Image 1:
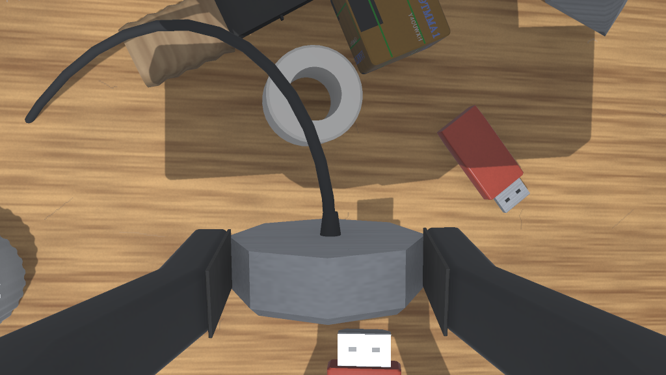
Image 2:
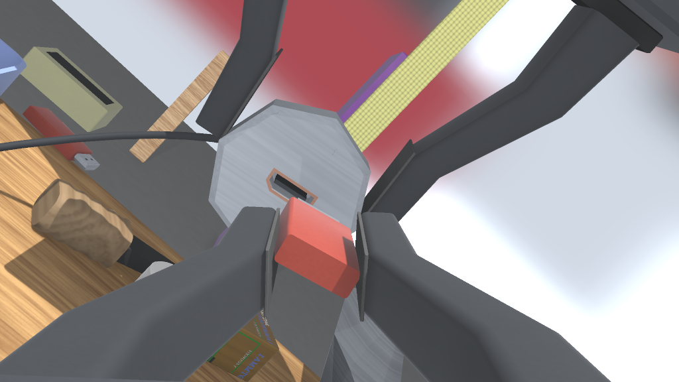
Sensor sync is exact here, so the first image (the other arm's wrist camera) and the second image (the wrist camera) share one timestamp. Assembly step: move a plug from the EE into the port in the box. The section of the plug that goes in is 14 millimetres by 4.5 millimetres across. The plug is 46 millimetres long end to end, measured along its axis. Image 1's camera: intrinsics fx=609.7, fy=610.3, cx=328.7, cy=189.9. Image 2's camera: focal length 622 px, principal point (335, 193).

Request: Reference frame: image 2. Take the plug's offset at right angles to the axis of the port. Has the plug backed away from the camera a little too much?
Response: Yes
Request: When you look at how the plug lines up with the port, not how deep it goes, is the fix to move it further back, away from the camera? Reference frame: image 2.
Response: No
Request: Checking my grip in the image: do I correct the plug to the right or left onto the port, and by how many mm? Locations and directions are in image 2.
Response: Left, 8.2 mm
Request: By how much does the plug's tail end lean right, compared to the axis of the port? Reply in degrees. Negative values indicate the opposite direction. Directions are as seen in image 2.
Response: 1.3
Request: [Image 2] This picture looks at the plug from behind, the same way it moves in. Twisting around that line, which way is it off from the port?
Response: Counterclockwise.
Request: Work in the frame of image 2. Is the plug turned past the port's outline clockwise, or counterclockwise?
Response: counterclockwise
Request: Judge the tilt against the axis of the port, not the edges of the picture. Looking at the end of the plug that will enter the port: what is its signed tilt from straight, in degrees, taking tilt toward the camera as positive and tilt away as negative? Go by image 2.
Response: -3.8°
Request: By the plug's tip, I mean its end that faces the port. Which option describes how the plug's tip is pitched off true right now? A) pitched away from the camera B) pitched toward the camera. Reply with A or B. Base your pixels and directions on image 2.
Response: A
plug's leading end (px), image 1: (364, 331)
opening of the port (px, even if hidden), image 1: (330, 293)
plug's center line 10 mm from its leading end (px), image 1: (364, 367)
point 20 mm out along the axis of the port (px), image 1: (331, 365)
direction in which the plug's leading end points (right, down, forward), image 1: [0.00, -1.00, -0.06]
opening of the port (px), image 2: (290, 191)
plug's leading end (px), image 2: (314, 215)
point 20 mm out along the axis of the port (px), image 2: (286, 211)
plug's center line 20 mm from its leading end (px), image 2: (316, 234)
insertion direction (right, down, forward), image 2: [-0.02, -0.28, 0.96]
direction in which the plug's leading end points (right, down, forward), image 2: [-0.05, -0.22, 0.97]
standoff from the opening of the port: 10.0 mm
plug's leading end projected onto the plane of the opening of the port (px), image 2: (315, 205)
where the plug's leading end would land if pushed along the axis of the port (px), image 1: (364, 294)
